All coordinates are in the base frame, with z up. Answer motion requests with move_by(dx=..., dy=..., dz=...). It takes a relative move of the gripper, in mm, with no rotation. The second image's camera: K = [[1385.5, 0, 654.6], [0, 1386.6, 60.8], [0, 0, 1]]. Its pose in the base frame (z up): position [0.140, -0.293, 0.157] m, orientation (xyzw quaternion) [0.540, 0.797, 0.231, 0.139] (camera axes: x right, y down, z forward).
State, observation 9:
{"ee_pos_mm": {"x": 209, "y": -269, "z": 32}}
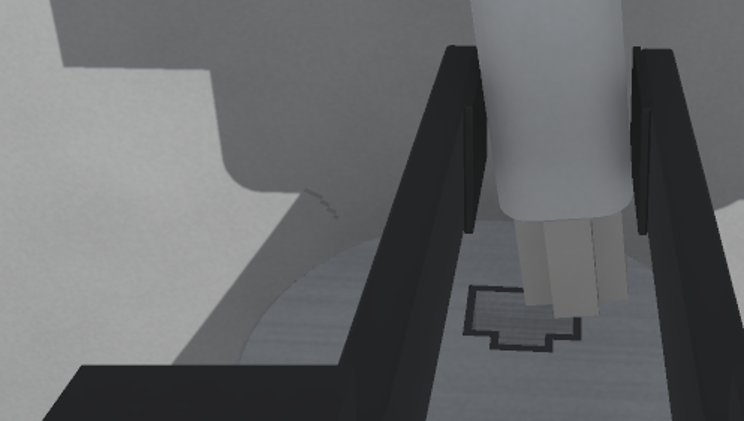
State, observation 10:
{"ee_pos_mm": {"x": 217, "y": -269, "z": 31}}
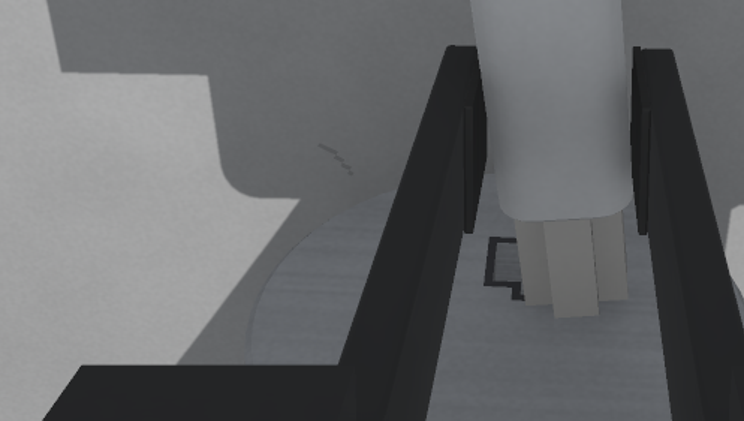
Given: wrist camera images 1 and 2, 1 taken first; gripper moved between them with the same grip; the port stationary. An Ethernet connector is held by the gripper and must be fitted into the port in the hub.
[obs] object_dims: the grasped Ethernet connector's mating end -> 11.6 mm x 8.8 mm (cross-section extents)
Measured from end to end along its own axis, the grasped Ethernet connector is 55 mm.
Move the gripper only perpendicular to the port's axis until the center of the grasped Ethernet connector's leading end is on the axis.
move_by(dx=1, dy=-4, dz=-5)
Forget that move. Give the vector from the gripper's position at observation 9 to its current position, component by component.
{"x": 8, "y": 0, "z": -1}
